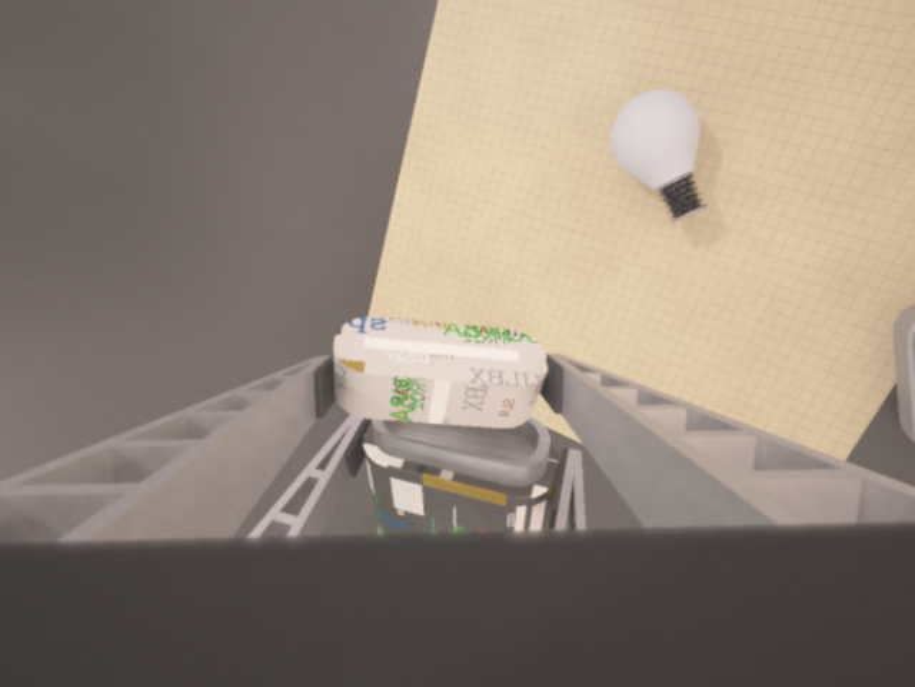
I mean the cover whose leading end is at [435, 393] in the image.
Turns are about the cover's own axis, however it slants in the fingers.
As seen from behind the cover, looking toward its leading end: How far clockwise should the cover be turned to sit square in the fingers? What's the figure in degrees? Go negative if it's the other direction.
-0.2
